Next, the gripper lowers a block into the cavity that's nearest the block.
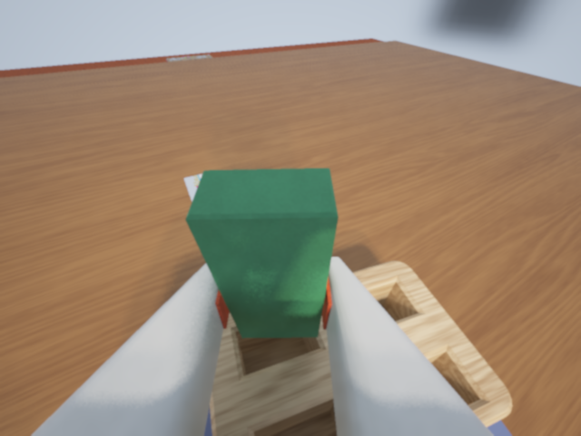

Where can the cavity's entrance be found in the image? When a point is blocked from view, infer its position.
x=277, y=338

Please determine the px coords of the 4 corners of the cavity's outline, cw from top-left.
x=234, y=330, x=305, y=308, x=321, y=346, x=243, y=374

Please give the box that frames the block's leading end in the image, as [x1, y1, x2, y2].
[244, 301, 315, 336]

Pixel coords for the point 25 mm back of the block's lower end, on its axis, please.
x=277, y=293

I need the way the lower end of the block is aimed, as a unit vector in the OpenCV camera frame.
[0.02, 0.68, 0.73]

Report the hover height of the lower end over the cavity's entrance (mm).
3.9

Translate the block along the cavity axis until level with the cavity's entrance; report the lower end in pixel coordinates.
x=280, y=322

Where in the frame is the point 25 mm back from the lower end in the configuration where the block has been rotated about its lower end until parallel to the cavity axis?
x=280, y=290

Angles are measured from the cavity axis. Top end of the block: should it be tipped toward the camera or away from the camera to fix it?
away

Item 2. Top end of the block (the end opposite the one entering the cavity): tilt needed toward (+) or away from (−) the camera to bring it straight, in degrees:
-3°

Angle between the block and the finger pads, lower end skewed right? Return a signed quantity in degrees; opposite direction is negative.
+2

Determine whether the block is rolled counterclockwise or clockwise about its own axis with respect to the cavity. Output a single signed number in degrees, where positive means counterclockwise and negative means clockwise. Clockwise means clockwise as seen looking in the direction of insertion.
-19

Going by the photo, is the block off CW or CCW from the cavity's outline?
It's off 19° CW.

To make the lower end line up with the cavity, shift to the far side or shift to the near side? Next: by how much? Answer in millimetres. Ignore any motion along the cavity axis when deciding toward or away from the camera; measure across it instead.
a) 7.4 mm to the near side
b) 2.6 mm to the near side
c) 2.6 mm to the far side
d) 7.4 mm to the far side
a

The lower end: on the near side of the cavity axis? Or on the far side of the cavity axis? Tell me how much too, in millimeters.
7.4 mm to the far side

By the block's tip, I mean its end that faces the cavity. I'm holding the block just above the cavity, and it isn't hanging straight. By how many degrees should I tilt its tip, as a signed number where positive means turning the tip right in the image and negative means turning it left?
-3°

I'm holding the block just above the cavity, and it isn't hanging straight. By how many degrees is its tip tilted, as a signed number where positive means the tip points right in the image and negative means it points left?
3°
